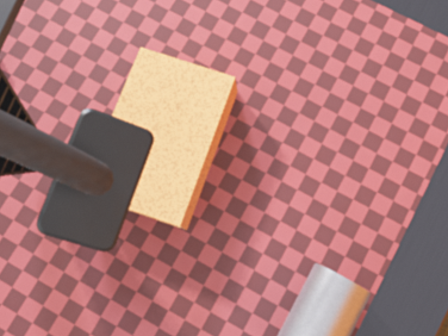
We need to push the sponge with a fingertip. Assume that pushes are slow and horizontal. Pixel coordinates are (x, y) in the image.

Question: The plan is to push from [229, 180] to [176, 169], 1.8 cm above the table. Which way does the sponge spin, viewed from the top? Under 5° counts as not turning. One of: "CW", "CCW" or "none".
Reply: CW

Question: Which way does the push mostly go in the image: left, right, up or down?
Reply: left
